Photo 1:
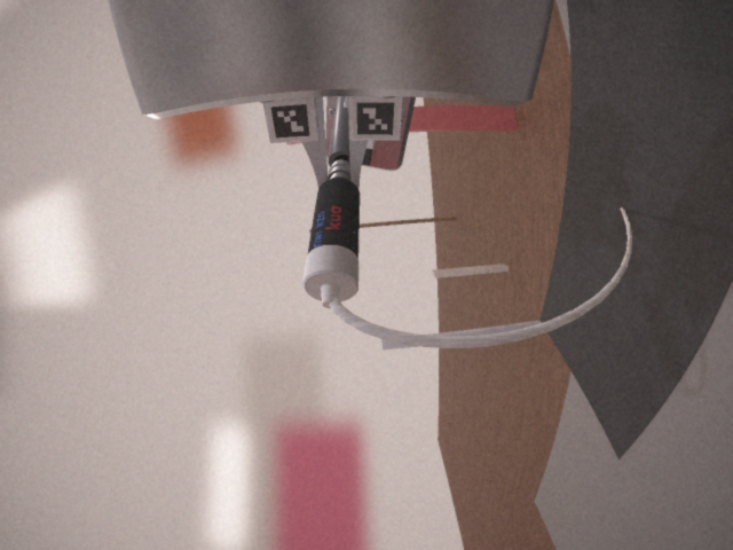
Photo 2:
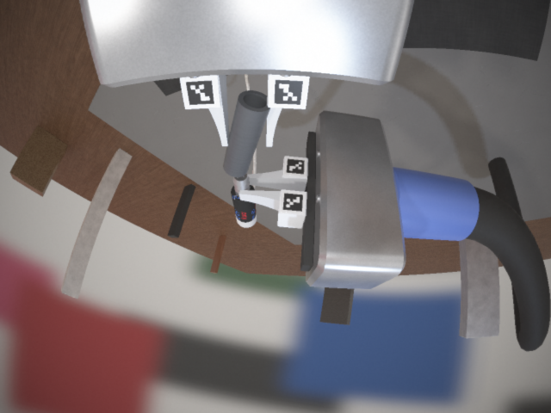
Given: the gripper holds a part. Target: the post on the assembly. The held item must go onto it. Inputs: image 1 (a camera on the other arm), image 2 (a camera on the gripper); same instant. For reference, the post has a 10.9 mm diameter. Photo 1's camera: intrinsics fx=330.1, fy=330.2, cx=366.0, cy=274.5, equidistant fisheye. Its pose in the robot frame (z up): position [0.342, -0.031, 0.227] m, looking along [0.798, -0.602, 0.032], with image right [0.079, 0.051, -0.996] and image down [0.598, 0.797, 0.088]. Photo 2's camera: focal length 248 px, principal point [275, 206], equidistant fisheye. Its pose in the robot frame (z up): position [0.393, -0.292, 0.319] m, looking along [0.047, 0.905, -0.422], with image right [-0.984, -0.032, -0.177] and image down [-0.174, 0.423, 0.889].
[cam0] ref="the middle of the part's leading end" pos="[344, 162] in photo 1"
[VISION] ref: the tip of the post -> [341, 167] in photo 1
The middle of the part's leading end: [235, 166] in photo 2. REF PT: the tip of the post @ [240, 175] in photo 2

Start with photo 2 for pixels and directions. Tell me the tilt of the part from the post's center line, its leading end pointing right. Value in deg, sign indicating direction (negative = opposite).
-14

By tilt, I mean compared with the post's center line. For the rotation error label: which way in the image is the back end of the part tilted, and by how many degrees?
Right, 14°

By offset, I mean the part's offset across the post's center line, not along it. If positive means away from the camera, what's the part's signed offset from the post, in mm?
+1.6 mm

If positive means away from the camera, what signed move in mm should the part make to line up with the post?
-1.6 mm
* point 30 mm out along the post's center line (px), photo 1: [345, 135]
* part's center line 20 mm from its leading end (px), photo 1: [347, 134]
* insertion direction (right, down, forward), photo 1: [0.00, 0.80, -0.60]
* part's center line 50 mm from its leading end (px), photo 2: [253, 105]
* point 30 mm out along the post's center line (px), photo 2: [236, 144]
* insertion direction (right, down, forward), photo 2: [-0.04, 0.47, 0.88]
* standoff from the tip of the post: 7.9 mm
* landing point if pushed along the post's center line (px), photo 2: [236, 174]
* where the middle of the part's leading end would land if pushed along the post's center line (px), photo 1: [343, 172]
